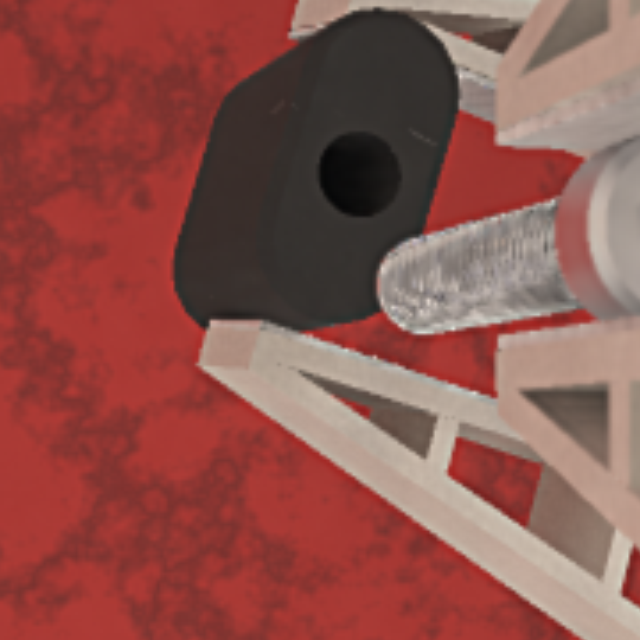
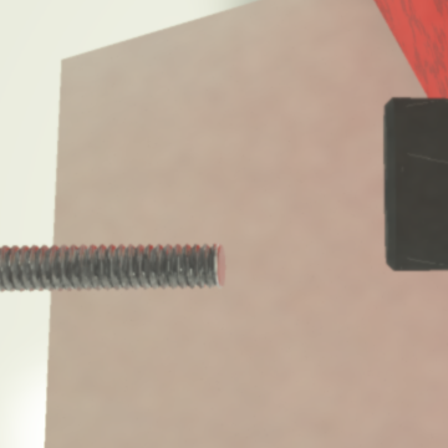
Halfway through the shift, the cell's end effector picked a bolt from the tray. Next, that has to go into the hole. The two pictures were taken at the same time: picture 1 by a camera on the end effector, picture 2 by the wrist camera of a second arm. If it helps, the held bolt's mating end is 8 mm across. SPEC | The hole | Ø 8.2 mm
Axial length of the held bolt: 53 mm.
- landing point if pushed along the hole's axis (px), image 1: (327, 307)

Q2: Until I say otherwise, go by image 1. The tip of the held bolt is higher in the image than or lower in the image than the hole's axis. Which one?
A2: lower

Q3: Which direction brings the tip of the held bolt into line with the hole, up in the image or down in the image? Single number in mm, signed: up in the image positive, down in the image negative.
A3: 11.0
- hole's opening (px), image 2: (385, 191)
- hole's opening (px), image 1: (359, 174)
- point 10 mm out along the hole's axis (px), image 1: (391, 161)
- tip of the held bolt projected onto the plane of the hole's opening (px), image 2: (386, 263)
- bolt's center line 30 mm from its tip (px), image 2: (38, 268)
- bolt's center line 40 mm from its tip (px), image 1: (606, 245)
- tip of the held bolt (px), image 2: (222, 265)
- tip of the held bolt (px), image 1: (420, 286)
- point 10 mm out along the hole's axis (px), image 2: (328, 190)

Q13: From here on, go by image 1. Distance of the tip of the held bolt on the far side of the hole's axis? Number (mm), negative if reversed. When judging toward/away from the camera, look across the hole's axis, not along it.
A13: -7.0

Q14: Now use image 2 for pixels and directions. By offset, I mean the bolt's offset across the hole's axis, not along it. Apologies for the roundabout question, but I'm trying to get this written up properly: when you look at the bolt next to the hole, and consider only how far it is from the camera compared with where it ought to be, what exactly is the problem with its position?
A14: It's too close to the camera

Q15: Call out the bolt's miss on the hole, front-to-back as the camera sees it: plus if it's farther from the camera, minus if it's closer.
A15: -0.9 mm
